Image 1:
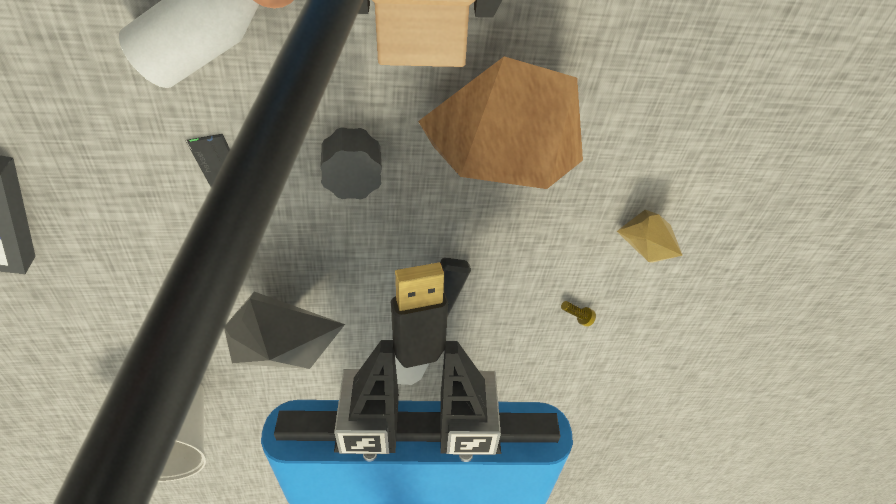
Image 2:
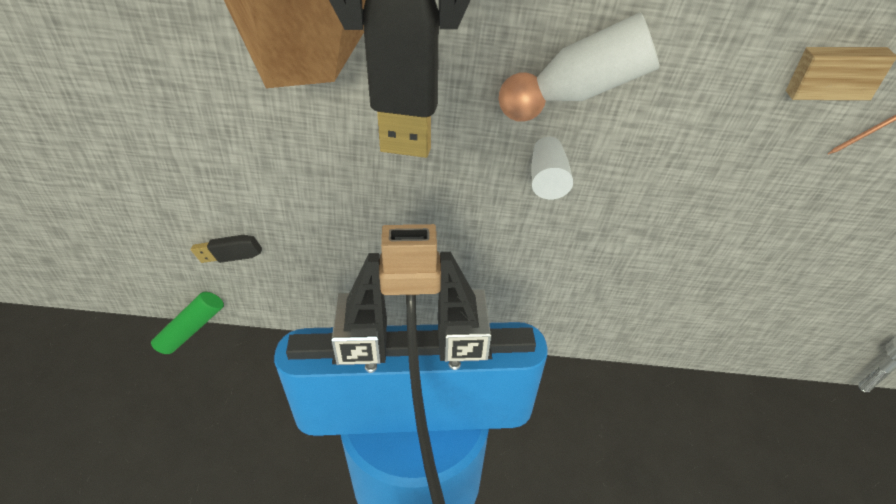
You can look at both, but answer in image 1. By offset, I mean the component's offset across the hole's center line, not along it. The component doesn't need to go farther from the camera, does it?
Yes, it does.
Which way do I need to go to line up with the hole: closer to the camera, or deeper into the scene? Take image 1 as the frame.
Deeper into the scene.
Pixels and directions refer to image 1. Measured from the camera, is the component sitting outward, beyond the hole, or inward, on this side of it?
Inward
